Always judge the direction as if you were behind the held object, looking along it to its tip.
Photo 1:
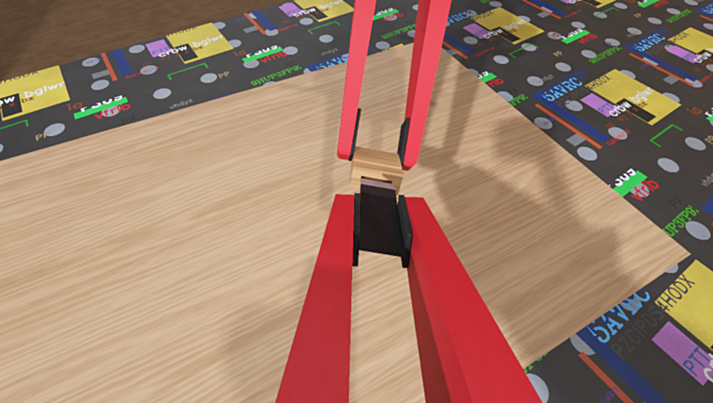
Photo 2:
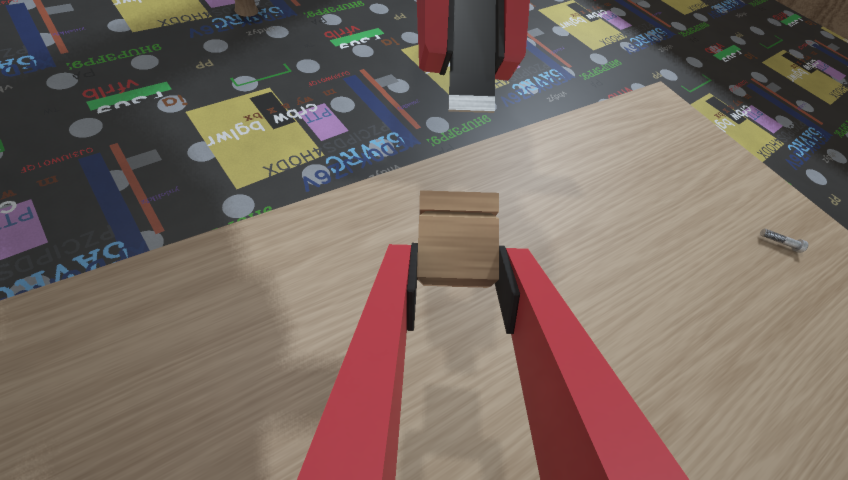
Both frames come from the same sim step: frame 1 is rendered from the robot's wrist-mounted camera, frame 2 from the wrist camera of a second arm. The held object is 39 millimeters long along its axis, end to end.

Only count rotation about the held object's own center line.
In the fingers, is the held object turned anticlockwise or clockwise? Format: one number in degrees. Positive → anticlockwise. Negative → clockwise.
-8.4

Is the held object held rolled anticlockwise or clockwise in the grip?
Clockwise
